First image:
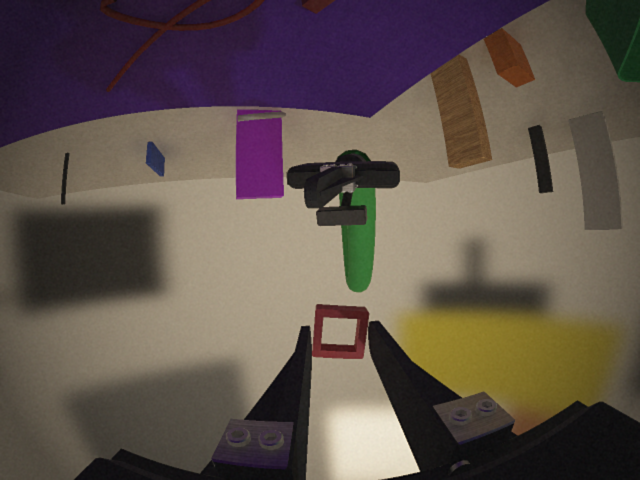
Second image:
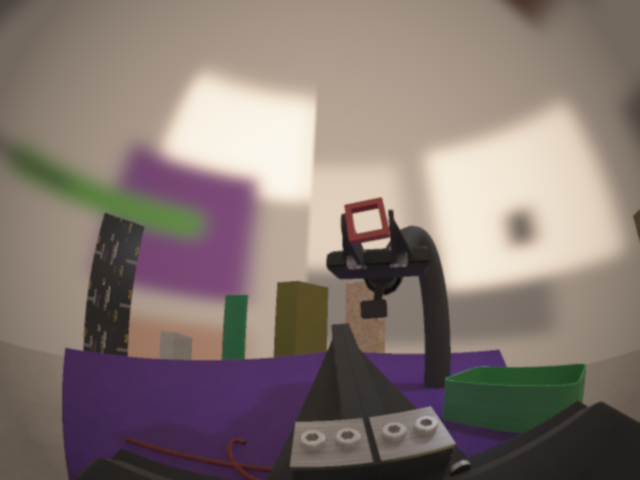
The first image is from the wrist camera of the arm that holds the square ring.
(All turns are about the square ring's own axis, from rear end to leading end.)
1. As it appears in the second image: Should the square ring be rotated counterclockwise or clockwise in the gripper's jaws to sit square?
Clockwise
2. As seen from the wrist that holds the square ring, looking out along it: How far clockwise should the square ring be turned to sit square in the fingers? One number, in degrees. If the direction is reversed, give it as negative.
-7.6
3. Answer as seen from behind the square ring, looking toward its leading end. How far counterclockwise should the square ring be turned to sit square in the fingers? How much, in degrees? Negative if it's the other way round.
7.6
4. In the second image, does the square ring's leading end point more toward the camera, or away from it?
Toward
